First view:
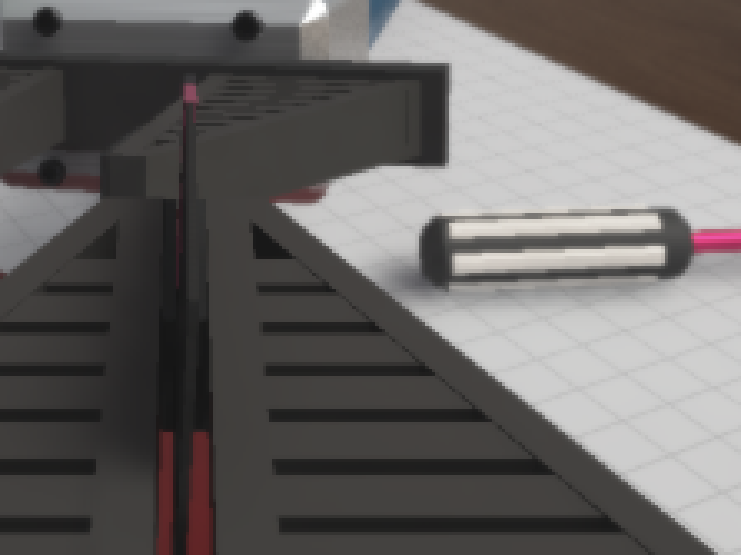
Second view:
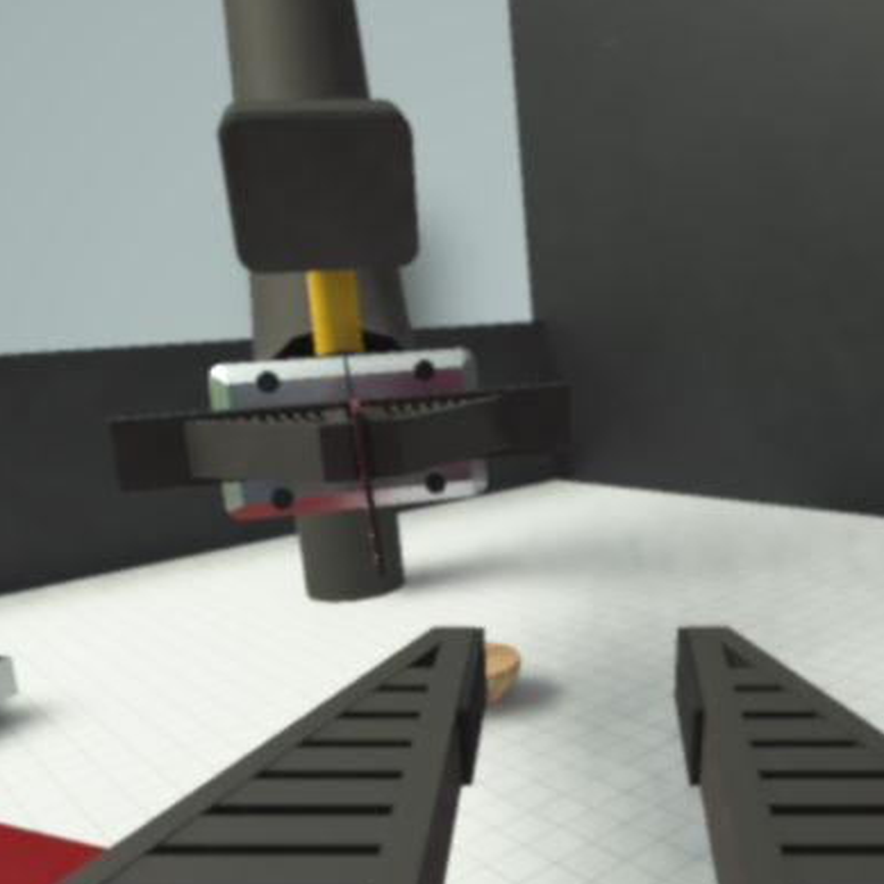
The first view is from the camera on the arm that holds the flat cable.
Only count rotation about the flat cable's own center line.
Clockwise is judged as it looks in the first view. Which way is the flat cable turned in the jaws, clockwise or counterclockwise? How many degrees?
3° clockwise
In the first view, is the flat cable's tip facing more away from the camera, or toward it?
Away
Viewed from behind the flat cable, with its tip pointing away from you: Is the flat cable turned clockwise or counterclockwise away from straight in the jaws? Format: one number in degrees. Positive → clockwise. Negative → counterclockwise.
3
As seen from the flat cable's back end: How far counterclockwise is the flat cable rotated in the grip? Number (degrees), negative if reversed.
-3
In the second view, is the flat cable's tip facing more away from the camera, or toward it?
Toward
